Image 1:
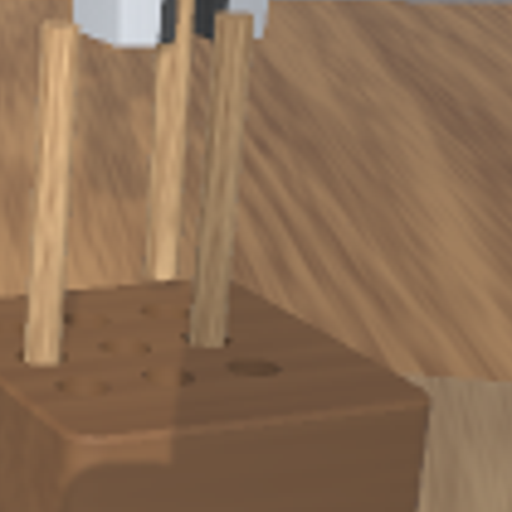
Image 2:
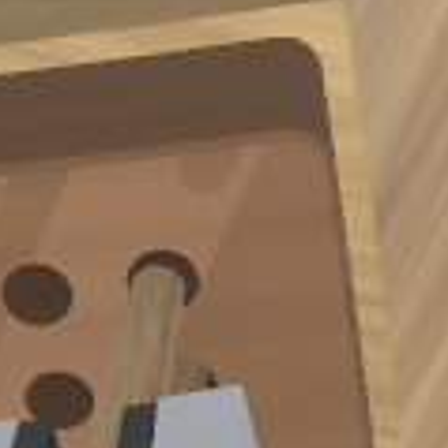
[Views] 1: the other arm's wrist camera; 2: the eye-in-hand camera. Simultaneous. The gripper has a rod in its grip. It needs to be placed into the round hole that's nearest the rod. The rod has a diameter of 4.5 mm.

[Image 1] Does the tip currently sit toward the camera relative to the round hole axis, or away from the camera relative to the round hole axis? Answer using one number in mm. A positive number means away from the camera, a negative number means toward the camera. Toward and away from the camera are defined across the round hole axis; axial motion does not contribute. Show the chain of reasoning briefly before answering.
Image 1: tip at (161, 274), round hole at (164, 312)
Image 2: tip at (157, 288), round hole at (162, 281)
Let g be the gap along the axis, d the offset away from image 1's camera, and s the offset to the right in image 1
s ≈ -0.7 mm
In image 1 it looks 4.9 mm out along the axis: 0.95 g + 0.31 d = 4.9
In image 2 it looks 0.6 mm out along the axis: 0.45 g - 0.87 d + 0.21 s = 0.6
Solving: g = 4.7 mm, d = 1.5 mm
Answer: 1.5
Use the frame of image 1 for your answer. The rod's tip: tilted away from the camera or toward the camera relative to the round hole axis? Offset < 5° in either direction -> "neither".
neither
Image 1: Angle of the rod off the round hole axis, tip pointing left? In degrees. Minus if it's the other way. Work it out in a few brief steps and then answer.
Tip at (161, 274)
20 mm back along its center line: (169, 124)
If it were straight, that would be at (173, 124)
The difference has a component of 3.9 px left
At about 8.04 px/mm, that's 3.9 / 8.04 = 0.5 mm
Its rear end leans asin(0.5 / 20) = 1° that way, so its tip points right
Answer: -1
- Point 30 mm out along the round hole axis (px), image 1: (182, 85)
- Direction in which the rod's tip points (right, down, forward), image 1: [0.02, 0.92, 0.38]
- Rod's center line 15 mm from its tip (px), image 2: (139, 374)
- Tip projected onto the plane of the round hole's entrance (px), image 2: (161, 265)
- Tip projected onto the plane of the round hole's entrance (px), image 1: (159, 308)
